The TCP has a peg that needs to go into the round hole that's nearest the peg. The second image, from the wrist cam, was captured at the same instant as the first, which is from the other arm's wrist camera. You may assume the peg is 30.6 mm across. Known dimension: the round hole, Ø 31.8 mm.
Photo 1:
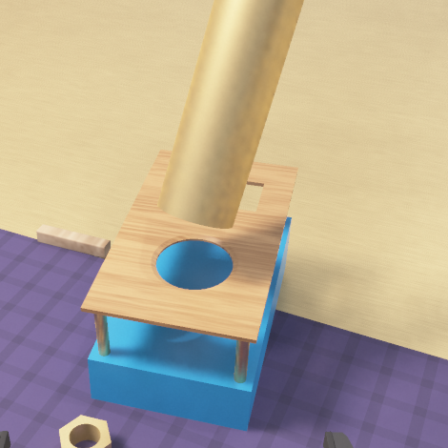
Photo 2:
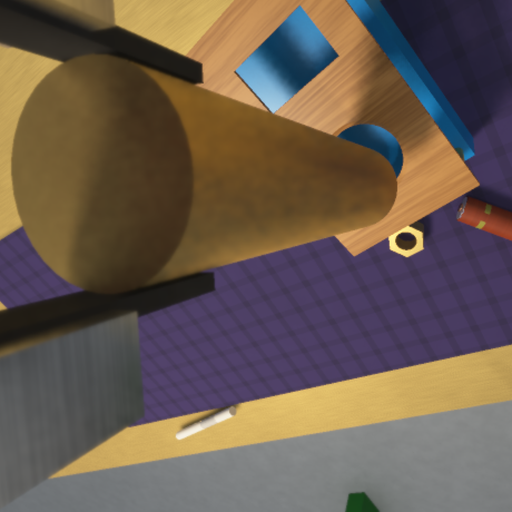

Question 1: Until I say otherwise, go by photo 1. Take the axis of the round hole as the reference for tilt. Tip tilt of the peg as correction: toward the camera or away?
As correction, the tip should be tilted 26° away from the camera.
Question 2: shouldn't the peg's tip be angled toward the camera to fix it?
no
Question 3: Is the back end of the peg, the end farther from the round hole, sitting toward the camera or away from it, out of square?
Away from it
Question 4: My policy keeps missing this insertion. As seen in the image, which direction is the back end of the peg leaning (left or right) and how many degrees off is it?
Right, 16 degrees
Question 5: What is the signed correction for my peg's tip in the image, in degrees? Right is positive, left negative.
16°
